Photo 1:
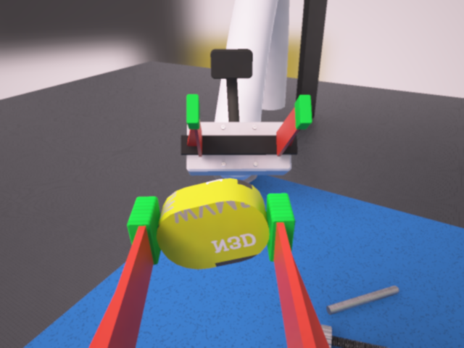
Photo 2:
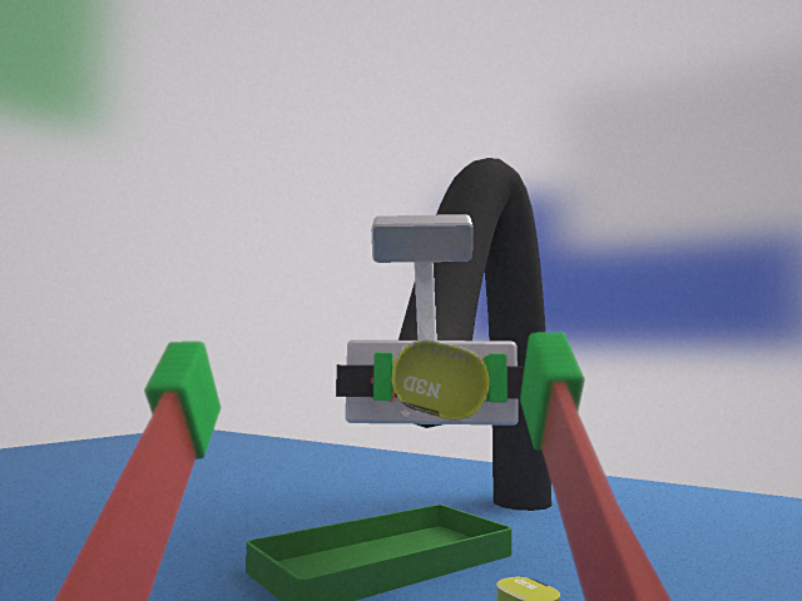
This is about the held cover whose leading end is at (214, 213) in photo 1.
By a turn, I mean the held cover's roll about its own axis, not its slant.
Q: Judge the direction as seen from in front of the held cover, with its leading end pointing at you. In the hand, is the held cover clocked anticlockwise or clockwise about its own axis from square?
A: clockwise
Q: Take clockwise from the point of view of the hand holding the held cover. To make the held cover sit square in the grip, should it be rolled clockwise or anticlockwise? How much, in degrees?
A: 14° clockwise
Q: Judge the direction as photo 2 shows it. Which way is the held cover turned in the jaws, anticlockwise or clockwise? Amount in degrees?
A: 14° clockwise
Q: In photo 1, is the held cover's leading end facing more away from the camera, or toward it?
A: away
